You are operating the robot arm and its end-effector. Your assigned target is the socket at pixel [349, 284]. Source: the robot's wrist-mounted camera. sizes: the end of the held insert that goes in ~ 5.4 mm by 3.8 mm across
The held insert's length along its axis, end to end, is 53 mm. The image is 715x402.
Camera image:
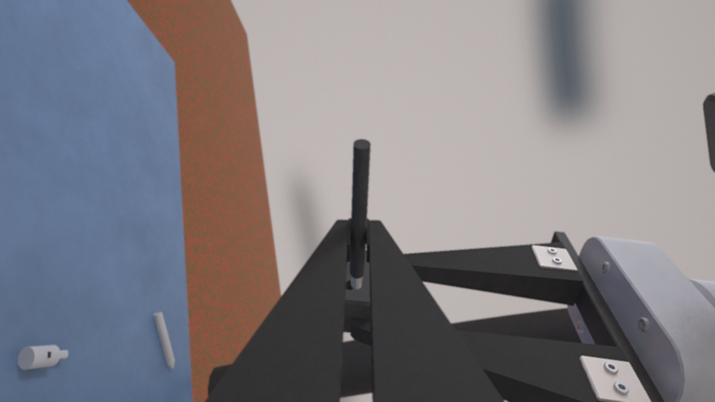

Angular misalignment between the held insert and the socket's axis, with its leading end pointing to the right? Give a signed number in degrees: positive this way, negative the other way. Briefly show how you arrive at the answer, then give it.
Leading end at (356, 284)
50 mm back along its center line: (361, 151)
If it were straight, that would be at (358, 152)
The difference has a component of 3.5 px to the right
At about 3.35 px/mm, that's 3.5 / 3.35 = 1.0 mm
Its tail end leans asin(1.0 / 50) = 1° that way, so its leading end points to the left
=> -1
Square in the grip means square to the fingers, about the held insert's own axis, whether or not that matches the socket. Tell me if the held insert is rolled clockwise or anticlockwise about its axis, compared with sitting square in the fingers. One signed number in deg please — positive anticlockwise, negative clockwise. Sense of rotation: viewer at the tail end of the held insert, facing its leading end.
0
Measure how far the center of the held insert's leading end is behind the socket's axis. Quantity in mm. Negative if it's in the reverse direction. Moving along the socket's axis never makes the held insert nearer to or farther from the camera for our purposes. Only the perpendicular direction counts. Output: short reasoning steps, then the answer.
Leading end at (356, 284), socket at (349, 284)
Gap along the axis ≈ 13.1 mm
Pushed straight in, it lands at (356, 312)
Its miss has a component of 27.9 px toward the viewer
Scale that way ≈ 1.74 px/mm
Offset = 27.9 / 1.74 = 16.0 mm
=> -16.0
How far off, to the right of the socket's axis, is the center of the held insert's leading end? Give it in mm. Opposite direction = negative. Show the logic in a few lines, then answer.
Leading end at (356, 284), socket at (349, 284)
Gap along the axis ≈ 13.1 mm
Pushed straight in, it lands at (356, 312)
Its miss has a component of 6.5 px to the right
Scale that way ≈ 2.59 px/mm
Offset = 6.5 / 2.59 = 2.5 mm
=> 2.5
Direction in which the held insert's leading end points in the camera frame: [-0.03, 0.89, 0.46]
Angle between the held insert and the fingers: 91°
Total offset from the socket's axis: 16.2 mm
